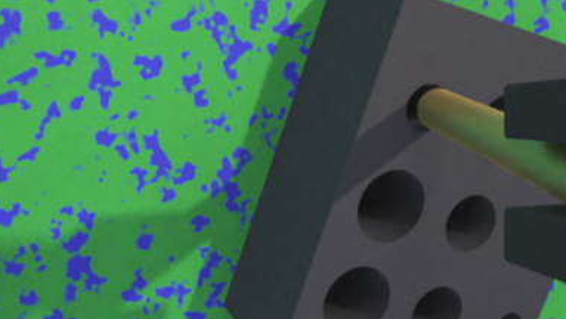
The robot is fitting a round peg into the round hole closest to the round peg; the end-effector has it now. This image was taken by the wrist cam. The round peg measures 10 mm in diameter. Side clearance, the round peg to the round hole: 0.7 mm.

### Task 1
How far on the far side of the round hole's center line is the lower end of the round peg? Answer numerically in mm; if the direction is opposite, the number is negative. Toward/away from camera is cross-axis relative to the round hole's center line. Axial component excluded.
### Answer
0.0
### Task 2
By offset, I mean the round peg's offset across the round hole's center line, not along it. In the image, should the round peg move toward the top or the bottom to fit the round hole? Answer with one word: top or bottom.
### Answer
bottom
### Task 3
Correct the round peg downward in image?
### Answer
Yes
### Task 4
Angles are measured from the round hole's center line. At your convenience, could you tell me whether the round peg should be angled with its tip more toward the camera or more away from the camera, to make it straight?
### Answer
Toward
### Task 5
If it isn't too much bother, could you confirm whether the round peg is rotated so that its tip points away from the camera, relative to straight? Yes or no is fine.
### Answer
Yes
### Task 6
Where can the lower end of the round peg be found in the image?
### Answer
[437, 109]
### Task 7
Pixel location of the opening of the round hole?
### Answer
[427, 107]
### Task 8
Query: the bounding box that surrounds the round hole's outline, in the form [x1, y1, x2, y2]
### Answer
[407, 85, 446, 130]
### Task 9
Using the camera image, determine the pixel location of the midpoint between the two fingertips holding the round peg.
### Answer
[554, 170]
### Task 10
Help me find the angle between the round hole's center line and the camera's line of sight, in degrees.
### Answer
39
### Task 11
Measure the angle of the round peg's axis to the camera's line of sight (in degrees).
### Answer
22
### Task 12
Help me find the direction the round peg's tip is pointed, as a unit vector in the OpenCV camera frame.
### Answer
[-0.06, -0.14, 0.99]
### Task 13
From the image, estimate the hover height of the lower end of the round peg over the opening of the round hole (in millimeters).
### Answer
3.7
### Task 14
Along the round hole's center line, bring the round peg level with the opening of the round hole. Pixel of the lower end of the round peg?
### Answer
[428, 105]
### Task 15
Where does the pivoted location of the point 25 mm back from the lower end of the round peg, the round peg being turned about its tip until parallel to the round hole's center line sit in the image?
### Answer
[509, 139]
